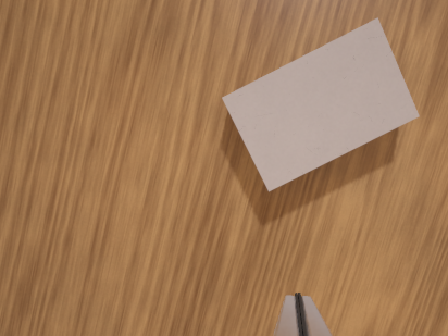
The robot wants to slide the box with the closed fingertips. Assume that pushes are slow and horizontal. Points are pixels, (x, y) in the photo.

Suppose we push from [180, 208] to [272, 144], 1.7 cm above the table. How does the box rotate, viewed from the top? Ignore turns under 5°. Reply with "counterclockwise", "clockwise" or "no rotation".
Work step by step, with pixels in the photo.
In the photo, it goes mostly right.
The center of mass is at [317, 110].
The push's line passes through the center of mass.
Pushing right, through the center of mass, slides it with almost no turn.
Answer: no rotation
